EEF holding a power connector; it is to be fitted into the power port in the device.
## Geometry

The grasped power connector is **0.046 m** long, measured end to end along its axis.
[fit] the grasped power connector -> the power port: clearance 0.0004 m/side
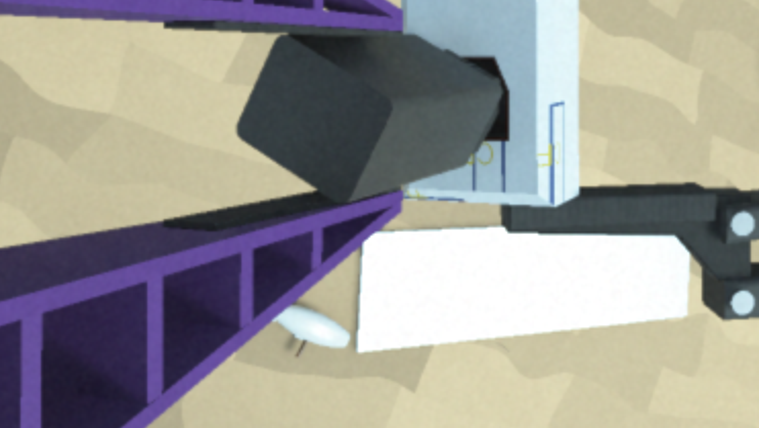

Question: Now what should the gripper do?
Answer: Roll the power connector 29° counterclockwise, as seen from its tail end. Then slide it straight in.

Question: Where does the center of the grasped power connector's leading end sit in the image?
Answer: (458, 97)

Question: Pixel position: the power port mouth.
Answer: (463, 98)

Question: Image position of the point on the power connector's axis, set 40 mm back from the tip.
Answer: (337, 114)

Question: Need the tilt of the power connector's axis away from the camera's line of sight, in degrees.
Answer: 25°

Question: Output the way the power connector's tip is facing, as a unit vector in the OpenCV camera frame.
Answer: [0.30, -0.03, 0.95]

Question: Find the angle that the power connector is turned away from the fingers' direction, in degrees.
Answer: 4°

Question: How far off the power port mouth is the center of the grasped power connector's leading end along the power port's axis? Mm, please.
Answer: 1.9 mm

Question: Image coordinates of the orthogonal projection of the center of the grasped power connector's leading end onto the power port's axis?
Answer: (458, 99)

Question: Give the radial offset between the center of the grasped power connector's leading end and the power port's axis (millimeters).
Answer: 0.3 mm
